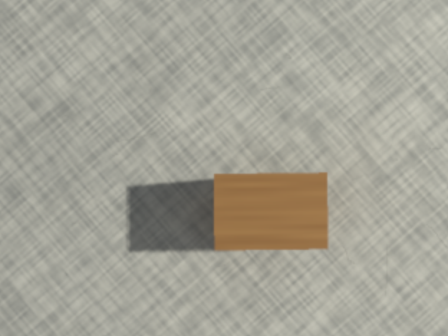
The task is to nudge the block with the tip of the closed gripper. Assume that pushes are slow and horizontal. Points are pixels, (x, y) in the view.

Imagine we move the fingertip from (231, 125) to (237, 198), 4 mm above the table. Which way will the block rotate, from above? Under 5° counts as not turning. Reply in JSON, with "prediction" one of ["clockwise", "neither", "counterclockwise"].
{"prediction": "counterclockwise"}
